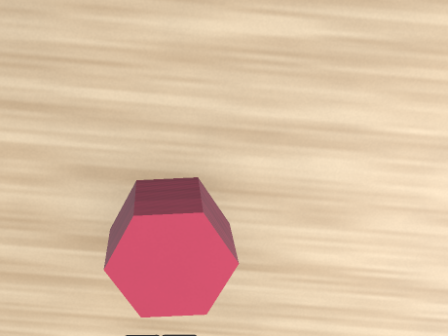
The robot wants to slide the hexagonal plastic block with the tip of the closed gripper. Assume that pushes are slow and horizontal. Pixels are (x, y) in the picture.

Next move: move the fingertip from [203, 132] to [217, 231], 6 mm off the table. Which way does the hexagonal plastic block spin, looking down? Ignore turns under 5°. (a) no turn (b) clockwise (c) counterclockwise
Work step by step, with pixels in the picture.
In the picture, it goes mostly down.
The center of mass is at [170, 245]. Projected to the push's height, it's at [170, 236].
The push's line passes right of the center of mass.
Pushing down, right of the center of mass, turns it clockwise.
Answer: b
